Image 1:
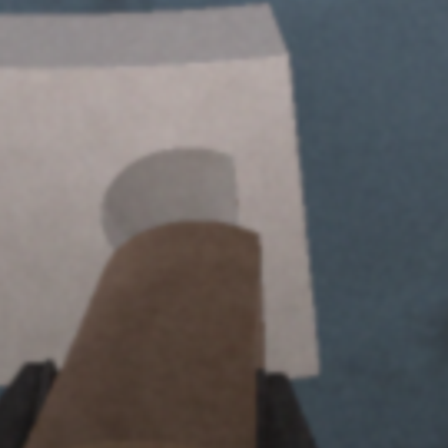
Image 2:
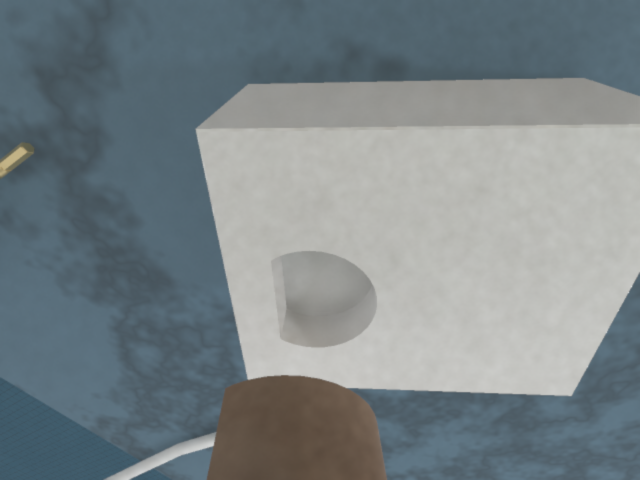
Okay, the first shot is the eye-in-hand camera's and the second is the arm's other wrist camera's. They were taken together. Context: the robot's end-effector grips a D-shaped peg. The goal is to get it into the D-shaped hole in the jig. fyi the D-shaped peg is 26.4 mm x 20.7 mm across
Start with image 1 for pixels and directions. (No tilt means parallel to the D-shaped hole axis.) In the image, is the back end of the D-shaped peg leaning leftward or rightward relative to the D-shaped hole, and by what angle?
Leftward, 5°
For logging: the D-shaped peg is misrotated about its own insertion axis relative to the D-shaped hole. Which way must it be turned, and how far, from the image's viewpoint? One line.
counterclockwise 3 degrees
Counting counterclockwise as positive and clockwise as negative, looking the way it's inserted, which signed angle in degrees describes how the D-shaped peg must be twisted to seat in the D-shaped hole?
3°
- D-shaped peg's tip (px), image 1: (203, 298)
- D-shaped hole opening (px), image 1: (189, 217)
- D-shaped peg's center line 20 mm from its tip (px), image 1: (189, 376)
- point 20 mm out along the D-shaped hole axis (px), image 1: (189, 273)
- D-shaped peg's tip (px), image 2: (286, 433)
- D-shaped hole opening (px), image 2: (312, 303)
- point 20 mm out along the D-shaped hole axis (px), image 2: (302, 387)
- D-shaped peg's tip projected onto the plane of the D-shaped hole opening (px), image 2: (304, 302)
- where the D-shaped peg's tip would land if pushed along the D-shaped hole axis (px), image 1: (199, 218)
